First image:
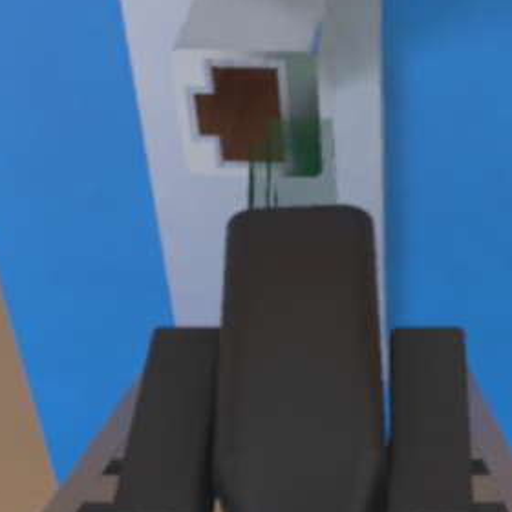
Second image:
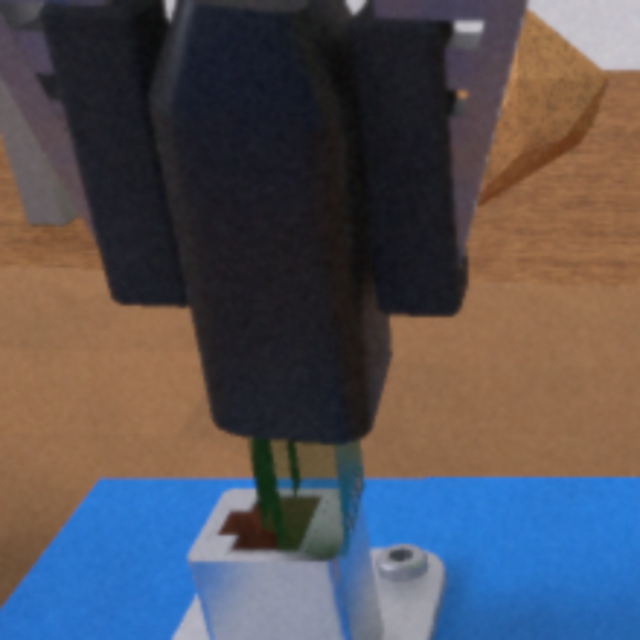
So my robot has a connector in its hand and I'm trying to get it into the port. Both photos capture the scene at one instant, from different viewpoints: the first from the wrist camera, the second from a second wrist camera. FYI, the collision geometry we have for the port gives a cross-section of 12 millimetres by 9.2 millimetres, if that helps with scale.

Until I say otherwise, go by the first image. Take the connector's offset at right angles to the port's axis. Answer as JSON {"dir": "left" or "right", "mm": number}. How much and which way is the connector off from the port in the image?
{"dir": "right", "mm": 6.7}
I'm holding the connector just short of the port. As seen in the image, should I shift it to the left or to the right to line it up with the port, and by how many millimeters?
To the left, 6.7 mm
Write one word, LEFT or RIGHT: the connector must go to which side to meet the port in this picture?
LEFT
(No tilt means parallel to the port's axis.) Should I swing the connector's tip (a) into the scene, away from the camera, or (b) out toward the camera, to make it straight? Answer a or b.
a
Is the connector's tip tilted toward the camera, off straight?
Yes.
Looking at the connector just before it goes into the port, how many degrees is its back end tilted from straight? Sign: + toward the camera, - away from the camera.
-8°
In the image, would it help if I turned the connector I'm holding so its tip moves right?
Yes
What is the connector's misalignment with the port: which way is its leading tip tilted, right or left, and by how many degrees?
Left, 8 degrees
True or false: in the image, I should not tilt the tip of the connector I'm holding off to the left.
True
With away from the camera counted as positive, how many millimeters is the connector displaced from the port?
2.0 mm
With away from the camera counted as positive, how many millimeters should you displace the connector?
-2.0 mm
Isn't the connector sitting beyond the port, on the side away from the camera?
Yes
